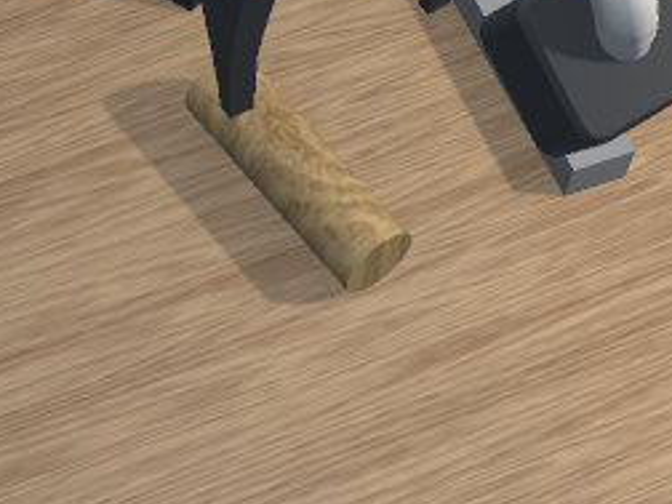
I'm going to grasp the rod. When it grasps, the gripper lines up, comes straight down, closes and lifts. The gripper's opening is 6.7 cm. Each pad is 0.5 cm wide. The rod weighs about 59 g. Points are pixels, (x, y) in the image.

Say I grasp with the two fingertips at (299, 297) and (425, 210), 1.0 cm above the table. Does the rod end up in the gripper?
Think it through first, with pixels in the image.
Way in: clear.
The fingers overlap it by 2.4 cm from their tips.
Width at the pads: 3.3 cm
Once gripped, the pads press on it head-on.
Weight: about 59 g
Center of mass: (295, 170), 4.5 cm horizontally from the middle of where it's gripped
The pads can hold that.
Answer: Yes.
